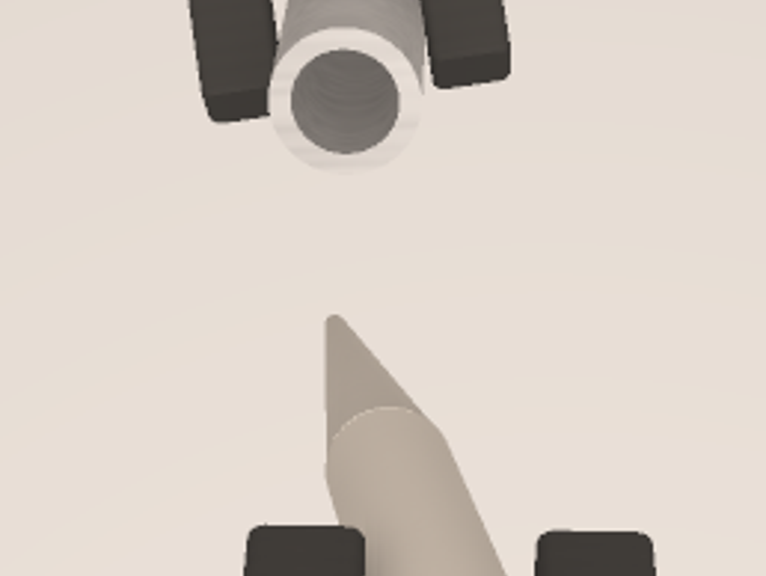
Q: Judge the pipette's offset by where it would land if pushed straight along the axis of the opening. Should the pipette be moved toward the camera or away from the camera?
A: toward the camera

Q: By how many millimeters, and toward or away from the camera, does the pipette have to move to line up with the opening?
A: 14 mm toward the camera.

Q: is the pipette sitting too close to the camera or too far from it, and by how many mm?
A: too far from the camera, 14 mm

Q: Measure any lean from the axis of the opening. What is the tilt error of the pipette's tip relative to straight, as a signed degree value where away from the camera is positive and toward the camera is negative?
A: +7°

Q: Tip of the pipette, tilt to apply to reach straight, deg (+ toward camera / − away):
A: 7°

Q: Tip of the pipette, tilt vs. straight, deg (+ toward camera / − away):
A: -7°

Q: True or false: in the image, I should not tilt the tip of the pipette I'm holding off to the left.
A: True

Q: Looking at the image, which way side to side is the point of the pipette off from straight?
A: Left

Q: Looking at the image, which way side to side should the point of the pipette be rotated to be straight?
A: Right
